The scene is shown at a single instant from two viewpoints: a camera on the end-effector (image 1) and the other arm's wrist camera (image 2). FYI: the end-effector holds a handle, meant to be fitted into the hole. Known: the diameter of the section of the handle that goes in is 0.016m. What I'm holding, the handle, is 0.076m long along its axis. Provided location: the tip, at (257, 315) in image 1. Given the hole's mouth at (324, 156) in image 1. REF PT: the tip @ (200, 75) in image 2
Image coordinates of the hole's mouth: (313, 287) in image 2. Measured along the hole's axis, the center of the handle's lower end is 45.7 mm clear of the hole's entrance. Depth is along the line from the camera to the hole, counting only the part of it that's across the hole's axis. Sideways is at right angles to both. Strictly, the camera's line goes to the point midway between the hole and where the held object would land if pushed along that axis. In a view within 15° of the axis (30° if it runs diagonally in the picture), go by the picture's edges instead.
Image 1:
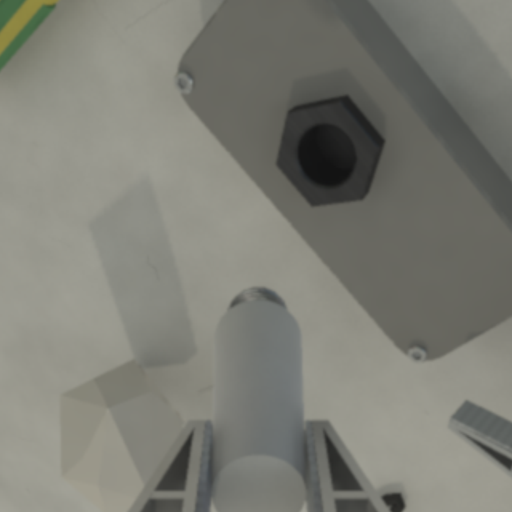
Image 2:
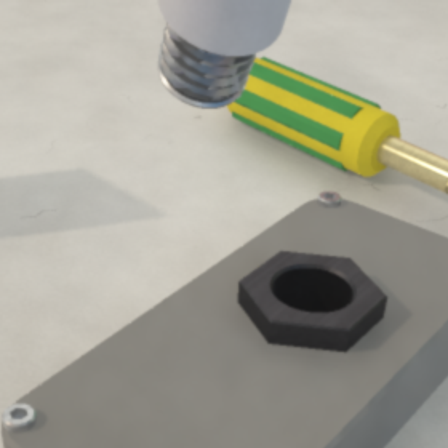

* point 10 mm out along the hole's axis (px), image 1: (311, 169)
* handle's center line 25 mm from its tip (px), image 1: (258, 358)
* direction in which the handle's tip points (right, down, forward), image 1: [0.00, -0.49, 0.87]
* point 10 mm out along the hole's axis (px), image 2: (318, 246)
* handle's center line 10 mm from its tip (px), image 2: (213, 31)
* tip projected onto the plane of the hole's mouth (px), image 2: (193, 292)
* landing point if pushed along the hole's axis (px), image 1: (324, 242)
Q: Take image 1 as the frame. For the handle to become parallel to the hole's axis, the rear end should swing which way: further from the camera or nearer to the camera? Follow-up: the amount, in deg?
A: 23° further
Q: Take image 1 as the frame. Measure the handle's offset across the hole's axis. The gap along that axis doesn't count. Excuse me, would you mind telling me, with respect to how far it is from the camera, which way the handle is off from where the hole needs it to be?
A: Too far from the camera
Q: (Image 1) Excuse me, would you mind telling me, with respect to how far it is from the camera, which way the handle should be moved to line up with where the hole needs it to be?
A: Nearer the camera
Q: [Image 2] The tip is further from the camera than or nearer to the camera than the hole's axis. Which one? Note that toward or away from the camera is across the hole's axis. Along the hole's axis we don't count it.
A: nearer
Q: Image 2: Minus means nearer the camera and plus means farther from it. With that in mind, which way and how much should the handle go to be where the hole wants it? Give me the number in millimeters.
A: +5.6 mm
